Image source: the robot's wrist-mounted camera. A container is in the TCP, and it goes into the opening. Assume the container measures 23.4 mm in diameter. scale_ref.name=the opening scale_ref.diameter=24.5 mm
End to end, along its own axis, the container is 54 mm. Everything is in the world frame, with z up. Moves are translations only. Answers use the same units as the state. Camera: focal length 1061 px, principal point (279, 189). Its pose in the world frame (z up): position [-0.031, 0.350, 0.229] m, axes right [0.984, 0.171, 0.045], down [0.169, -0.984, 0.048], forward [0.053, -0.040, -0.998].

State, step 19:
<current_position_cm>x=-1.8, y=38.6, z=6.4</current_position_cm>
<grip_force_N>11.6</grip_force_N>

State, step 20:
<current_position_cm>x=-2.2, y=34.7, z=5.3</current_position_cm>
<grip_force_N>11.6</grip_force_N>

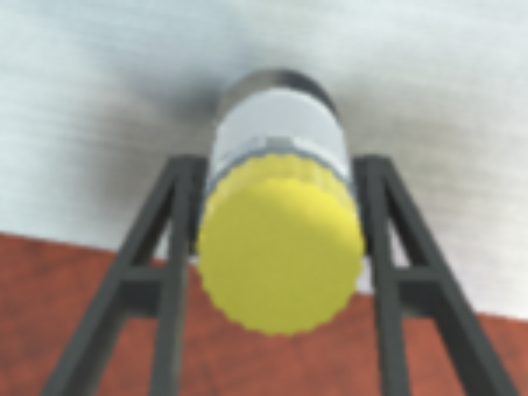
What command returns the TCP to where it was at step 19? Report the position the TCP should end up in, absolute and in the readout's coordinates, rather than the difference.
x=-1.8, y=38.6, z=6.4
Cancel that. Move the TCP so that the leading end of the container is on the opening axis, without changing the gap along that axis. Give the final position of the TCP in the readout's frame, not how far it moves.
x=-2.3, y=34.7, z=5.3
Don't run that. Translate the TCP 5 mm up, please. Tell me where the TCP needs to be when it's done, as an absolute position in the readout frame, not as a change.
x=-2.2, y=34.7, z=5.8
